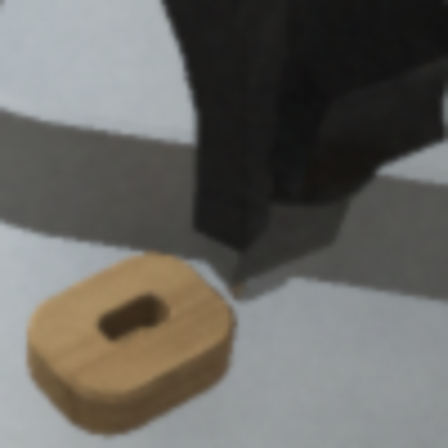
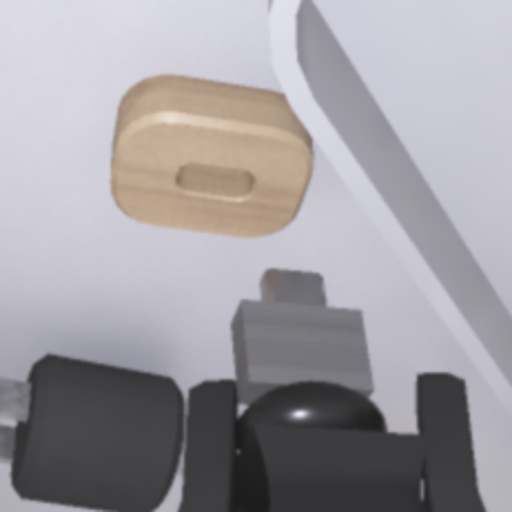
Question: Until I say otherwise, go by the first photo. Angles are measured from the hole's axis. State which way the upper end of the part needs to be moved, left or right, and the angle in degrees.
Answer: Left, 6 degrees

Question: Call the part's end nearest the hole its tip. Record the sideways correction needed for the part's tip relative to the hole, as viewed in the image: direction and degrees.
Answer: Right, 6°

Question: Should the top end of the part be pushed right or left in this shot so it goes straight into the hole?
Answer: Left.

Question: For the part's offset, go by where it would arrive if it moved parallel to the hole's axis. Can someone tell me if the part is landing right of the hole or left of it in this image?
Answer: It's landing right of it.

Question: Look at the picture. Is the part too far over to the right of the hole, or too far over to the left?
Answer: right

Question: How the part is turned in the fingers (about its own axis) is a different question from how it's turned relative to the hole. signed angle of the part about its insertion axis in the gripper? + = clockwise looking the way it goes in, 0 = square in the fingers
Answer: +19°

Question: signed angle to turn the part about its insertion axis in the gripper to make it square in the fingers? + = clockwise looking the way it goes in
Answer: -19°
